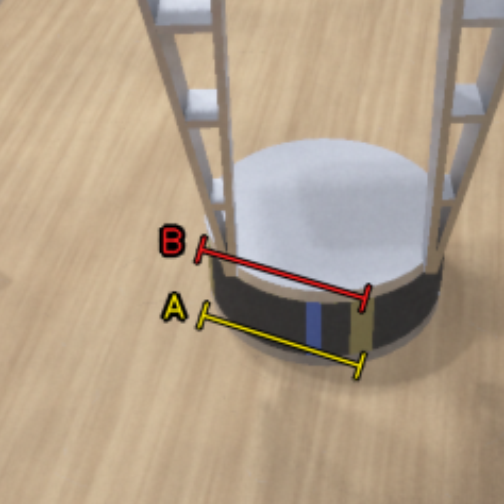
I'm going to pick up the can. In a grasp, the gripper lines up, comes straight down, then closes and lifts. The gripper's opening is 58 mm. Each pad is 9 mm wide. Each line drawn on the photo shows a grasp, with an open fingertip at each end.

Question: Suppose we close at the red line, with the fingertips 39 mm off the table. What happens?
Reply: The fingers miss it, and close on air.
